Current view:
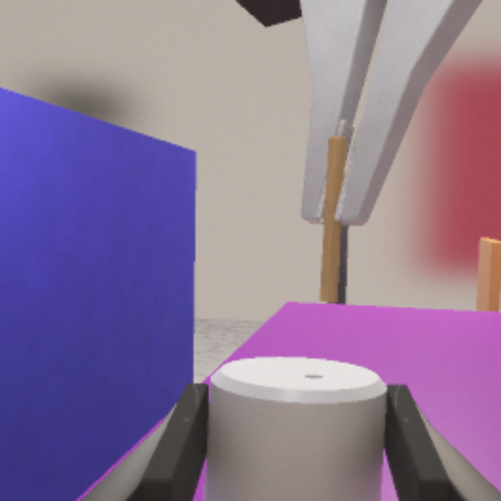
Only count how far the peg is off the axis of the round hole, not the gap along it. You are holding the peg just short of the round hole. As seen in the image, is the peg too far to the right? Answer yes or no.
Yes
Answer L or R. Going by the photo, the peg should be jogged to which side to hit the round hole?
L
